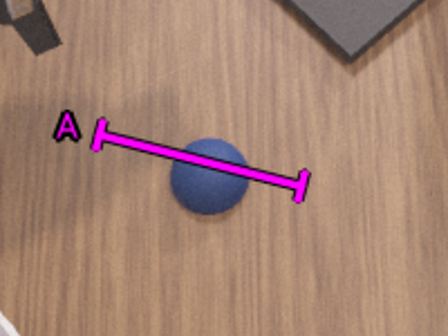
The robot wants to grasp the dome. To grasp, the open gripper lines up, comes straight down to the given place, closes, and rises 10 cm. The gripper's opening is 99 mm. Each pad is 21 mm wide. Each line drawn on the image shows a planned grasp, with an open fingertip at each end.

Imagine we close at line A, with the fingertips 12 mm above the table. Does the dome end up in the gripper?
No
